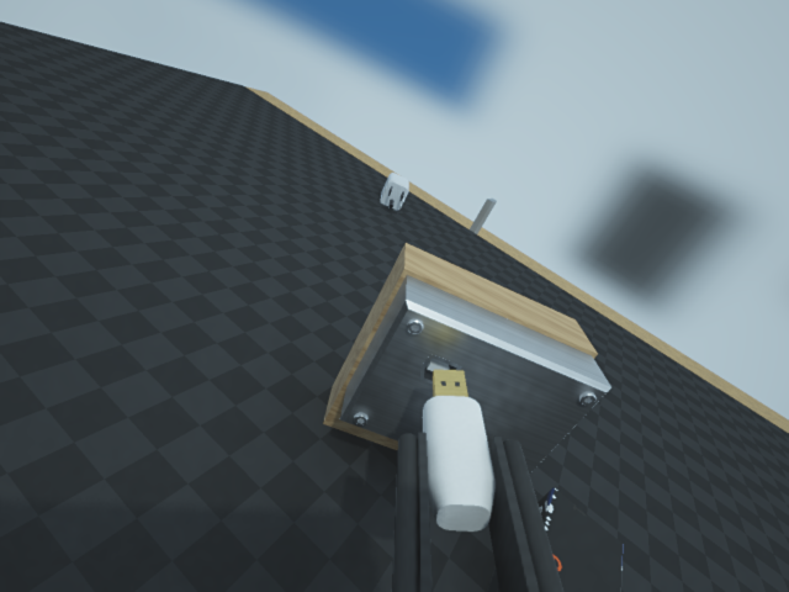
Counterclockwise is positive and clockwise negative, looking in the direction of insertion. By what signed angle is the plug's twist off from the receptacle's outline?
+23°

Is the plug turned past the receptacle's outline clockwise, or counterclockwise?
counterclockwise

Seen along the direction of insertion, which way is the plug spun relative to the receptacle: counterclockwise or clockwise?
It's spun counterclockwise.

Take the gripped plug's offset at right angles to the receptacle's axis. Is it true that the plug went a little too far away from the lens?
No

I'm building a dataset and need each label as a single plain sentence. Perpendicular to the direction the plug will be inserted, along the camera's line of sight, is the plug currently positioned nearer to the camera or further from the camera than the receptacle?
It is positioned nearer to the camera.

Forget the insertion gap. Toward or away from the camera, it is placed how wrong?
Too much toward the camera

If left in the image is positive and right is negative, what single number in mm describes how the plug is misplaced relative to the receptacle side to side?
-2.3 mm

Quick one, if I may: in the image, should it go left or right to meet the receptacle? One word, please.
left

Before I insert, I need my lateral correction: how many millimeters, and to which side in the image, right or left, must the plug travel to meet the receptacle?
2.3 mm, left
